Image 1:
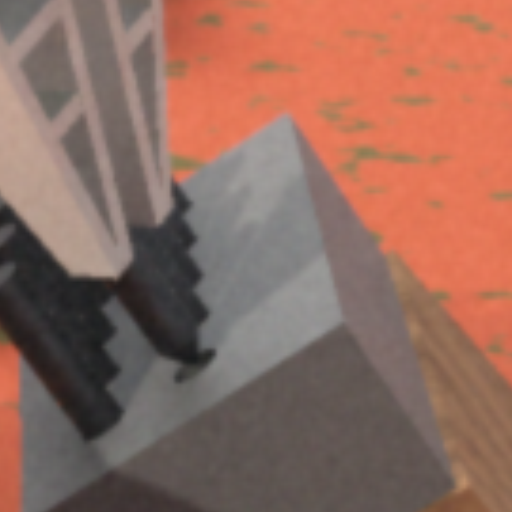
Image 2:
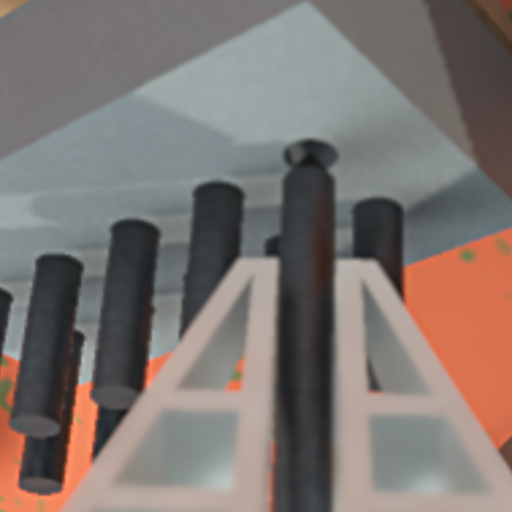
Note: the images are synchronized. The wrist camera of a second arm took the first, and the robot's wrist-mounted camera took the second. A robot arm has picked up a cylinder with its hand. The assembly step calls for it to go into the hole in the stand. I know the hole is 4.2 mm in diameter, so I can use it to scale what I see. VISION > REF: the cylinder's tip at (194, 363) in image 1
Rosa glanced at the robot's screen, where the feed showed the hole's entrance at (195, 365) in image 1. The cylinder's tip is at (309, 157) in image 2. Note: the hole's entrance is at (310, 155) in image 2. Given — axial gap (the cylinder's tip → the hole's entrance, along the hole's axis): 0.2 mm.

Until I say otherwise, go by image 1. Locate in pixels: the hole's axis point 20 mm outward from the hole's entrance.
(52, 168)
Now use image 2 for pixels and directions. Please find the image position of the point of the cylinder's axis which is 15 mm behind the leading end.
(305, 331)
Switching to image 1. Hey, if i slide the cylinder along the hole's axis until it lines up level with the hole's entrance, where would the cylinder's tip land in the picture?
(195, 364)
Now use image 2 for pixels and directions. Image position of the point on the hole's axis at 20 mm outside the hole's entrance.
(305, 395)
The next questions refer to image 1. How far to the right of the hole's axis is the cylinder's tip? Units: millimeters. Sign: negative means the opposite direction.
0
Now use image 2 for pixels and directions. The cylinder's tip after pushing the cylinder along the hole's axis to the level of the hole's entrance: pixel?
(309, 155)
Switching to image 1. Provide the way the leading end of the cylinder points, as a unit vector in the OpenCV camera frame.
[0.53, 0.70, 0.48]
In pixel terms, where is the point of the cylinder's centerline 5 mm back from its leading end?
(160, 315)
